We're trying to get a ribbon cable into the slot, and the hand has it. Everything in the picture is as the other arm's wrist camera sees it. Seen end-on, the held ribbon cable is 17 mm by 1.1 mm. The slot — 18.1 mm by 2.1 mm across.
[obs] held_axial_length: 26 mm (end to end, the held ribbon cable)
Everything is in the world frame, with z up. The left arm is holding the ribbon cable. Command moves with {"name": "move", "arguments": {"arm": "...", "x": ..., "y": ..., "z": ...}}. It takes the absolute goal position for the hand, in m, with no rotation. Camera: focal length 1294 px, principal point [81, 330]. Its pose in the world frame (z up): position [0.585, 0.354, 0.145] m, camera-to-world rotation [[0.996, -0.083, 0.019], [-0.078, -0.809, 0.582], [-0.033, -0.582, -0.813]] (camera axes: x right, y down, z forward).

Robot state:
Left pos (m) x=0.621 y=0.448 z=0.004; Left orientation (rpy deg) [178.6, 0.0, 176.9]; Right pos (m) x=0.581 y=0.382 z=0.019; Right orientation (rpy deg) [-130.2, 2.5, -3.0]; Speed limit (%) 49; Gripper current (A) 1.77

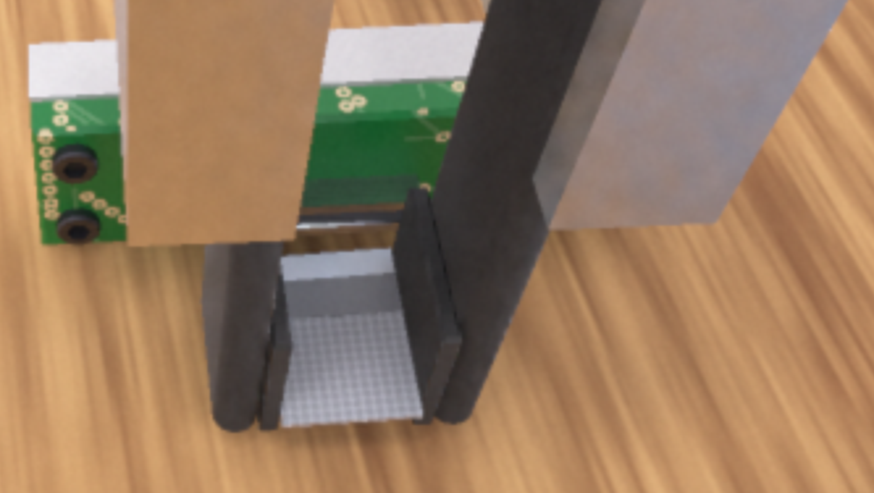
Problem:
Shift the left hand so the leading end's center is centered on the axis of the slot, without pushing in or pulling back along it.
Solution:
{"name": "move", "arguments": {"arm": "left", "x": 0.624, "y": 0.448, "z": 0.004}}
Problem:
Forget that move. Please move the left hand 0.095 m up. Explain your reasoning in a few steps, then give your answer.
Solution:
Now at x=0.621 y=0.448 z=0.004
Move by x=0.000 y=0.000 z=0.095
x: 0.621 + 0.000 = 0.621
y: 0.448 + 0.000 = 0.448
z: 0.004 + 0.095 = 0.099
=> {"name": "move", "arguments": {"arm": "left", "x": 0.621, "y": 0.448, "z": 0.099}}
